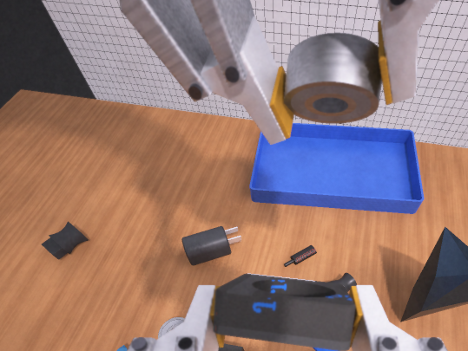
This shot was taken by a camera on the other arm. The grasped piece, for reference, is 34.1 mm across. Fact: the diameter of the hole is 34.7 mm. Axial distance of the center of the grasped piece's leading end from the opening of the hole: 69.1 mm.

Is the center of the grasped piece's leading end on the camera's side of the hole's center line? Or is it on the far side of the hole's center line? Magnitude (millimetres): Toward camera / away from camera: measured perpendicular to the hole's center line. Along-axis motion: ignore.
Can't tell exactly from this view: somewhere between 10.0 mm to the camera's side and 0.0 mm. I'd look again from closer, or from another side.
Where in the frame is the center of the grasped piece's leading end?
(330, 105)
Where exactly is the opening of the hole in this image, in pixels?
(293, 287)
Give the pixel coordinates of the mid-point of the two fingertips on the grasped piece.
(336, 103)
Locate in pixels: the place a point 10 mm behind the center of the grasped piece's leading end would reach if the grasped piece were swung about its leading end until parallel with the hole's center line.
(333, 75)
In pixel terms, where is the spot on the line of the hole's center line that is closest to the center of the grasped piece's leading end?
(312, 107)
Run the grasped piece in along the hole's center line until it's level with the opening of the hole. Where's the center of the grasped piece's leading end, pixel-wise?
(308, 290)
